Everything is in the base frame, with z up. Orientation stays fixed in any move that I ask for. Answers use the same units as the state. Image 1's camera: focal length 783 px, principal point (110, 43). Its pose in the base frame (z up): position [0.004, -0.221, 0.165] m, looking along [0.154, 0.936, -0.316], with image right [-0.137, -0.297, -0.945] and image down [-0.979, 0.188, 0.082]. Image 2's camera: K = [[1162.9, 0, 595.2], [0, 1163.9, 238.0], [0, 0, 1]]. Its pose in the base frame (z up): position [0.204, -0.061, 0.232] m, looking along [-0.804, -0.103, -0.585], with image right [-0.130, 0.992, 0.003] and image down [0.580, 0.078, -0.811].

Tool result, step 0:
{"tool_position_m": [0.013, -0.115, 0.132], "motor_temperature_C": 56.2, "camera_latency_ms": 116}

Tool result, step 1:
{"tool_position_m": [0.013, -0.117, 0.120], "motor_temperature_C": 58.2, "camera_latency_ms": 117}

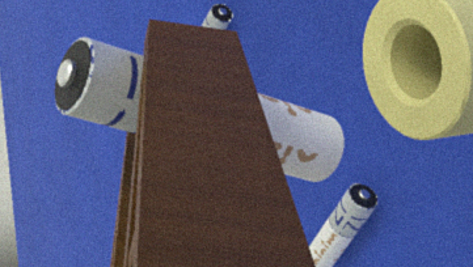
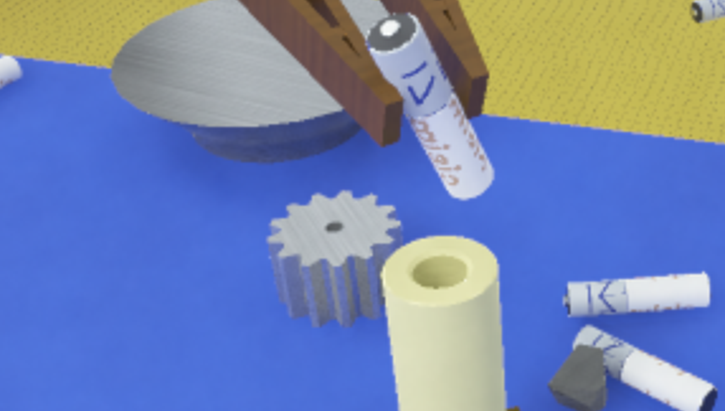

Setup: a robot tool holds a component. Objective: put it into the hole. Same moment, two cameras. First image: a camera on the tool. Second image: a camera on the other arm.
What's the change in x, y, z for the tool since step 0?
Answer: [0.000, -0.002, -0.012]

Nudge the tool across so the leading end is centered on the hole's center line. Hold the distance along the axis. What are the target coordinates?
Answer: [0.024, -0.122, 0.120]

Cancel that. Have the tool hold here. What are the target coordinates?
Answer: [0.013, -0.117, 0.120]

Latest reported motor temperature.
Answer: 58.2 C
